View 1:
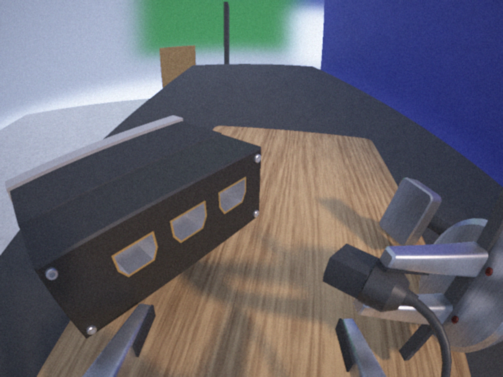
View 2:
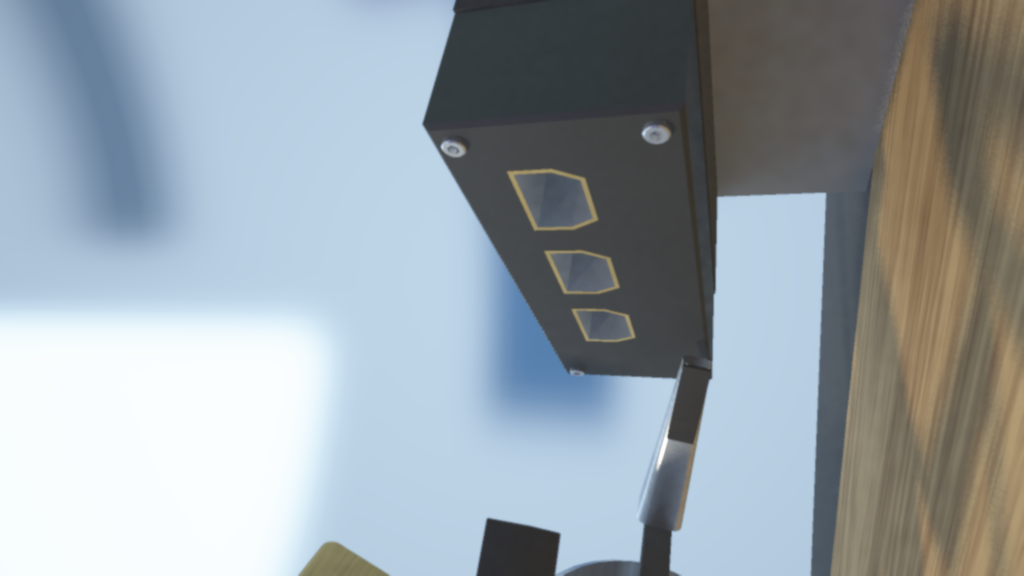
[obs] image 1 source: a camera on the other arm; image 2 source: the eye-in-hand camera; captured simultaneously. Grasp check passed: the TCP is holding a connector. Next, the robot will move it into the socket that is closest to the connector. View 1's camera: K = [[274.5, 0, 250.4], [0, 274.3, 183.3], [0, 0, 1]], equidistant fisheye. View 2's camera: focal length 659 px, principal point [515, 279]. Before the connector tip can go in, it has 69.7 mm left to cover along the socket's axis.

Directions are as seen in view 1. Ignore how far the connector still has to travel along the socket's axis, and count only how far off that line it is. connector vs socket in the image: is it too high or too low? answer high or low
low
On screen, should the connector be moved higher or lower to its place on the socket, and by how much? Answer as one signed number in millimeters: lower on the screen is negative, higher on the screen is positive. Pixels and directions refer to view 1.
+7.8 mm
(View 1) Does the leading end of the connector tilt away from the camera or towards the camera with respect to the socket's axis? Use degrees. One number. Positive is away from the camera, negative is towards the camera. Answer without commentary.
+2
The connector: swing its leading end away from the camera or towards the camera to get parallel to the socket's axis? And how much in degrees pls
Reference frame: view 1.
Towards, 2 degrees
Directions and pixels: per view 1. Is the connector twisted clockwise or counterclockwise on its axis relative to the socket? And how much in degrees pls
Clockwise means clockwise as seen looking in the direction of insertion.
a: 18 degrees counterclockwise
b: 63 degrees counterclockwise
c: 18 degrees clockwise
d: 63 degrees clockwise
c
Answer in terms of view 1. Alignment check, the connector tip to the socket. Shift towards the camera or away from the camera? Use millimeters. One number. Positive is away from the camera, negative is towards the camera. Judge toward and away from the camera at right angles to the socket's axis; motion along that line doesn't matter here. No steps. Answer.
+7.9
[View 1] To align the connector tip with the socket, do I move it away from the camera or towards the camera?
Away
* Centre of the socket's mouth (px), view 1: [233, 196]
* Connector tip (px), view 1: [333, 262]
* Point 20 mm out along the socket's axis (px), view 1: [260, 209]
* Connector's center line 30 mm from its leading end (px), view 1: [393, 291]
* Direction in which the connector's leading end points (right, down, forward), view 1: [-0.76, -0.33, 0.57]
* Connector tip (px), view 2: [522, 529]
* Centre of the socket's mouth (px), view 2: [556, 201]
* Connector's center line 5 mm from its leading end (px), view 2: [518, 557]
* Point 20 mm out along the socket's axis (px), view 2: [543, 277]
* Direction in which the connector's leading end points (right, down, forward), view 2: [0.17, -0.89, 0.43]
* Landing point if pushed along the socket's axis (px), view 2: [567, 228]
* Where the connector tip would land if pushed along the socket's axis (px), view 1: [219, 204]
